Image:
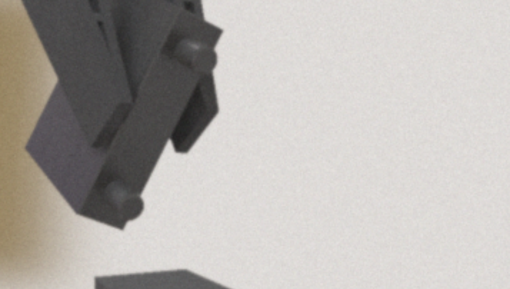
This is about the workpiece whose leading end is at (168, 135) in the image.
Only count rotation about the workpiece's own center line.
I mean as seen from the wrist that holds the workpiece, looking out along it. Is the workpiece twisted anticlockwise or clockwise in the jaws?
Anticlockwise

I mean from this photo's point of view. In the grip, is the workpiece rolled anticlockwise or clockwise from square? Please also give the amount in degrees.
Clockwise, 16°
